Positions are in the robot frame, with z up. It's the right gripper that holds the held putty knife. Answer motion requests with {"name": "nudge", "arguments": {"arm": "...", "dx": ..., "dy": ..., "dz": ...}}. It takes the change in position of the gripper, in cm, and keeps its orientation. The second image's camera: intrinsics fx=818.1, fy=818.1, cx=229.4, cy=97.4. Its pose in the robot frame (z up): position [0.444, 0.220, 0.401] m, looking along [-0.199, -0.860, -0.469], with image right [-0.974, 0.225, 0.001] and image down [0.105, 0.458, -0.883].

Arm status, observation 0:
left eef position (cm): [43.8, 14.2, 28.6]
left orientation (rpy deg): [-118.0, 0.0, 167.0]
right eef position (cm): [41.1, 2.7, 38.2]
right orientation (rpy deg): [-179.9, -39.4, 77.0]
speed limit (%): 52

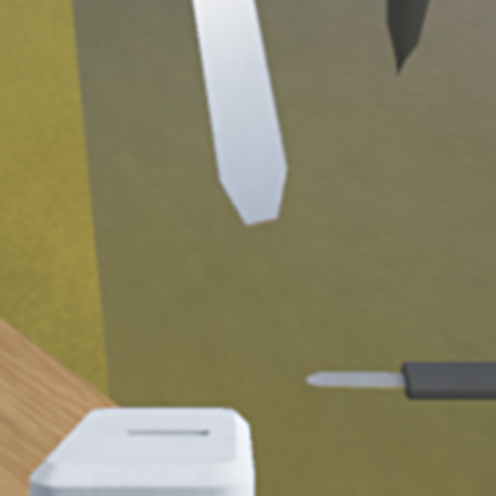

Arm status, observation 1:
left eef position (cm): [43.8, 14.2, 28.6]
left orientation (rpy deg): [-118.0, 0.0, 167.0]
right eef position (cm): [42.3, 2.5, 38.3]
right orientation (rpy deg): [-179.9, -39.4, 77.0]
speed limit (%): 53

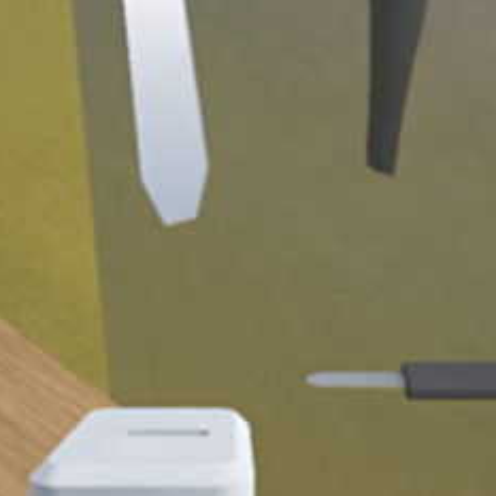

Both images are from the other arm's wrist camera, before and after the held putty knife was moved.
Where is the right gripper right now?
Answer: [42.3, 2.5, 38.3]
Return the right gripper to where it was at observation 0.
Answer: {"name": "nudge", "arguments": {"arm": "right", "dx": -1.2, "dy": 0.2, "dz": -0.1}}
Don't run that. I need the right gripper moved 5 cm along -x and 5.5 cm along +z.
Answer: {"name": "nudge", "arguments": {"arm": "right", "dx": -5.0, "dy": 0.0, "dz": 5.5}}
